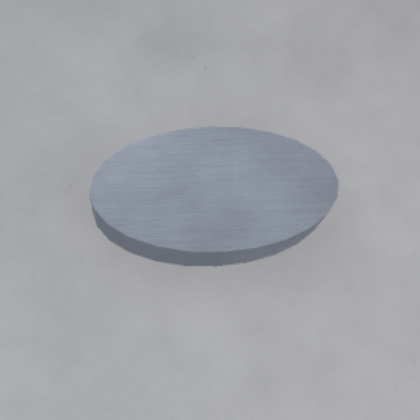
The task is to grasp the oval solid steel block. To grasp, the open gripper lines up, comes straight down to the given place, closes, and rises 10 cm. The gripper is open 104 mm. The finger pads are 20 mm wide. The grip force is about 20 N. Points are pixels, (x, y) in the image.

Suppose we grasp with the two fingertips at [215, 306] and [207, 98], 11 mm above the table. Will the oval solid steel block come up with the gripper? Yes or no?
Yes
